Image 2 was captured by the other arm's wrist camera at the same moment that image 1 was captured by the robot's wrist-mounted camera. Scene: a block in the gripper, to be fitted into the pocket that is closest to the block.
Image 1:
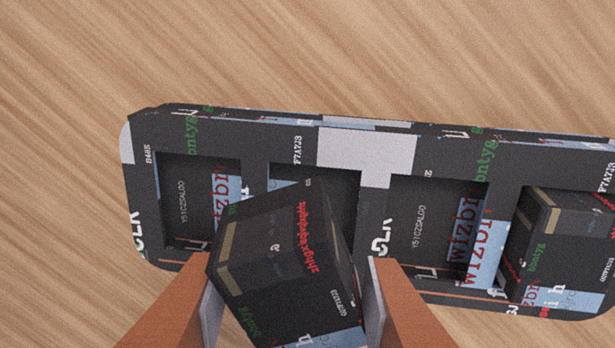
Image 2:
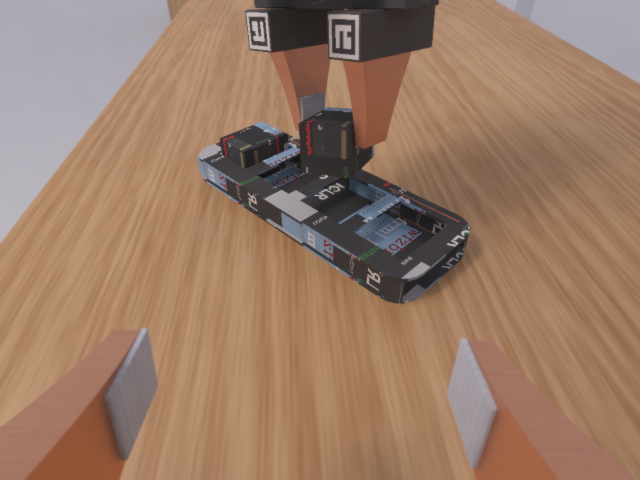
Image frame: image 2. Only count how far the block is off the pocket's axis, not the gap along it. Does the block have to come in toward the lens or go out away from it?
out

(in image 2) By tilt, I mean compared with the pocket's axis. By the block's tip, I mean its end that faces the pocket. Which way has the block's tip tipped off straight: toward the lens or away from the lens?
Toward the lens, by 11°.

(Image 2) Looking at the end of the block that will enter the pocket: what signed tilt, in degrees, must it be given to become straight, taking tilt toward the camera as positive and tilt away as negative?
-11°

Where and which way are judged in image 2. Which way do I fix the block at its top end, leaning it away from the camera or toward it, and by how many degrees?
Toward the camera, 11°

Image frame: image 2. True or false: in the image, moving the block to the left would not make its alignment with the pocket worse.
False

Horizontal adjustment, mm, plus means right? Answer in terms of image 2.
3.0 mm

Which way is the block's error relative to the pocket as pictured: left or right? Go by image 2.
Left

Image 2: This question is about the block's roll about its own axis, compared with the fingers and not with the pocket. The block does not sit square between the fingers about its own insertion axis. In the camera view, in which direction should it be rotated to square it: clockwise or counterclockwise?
Clockwise

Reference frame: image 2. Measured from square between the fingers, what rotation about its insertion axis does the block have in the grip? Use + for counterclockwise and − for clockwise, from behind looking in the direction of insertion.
22°

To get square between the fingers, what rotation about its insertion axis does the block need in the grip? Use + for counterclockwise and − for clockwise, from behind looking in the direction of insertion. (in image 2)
-22°

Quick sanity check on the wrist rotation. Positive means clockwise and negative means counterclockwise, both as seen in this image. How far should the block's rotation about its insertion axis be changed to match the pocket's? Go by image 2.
22°

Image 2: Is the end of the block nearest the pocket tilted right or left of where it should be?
right
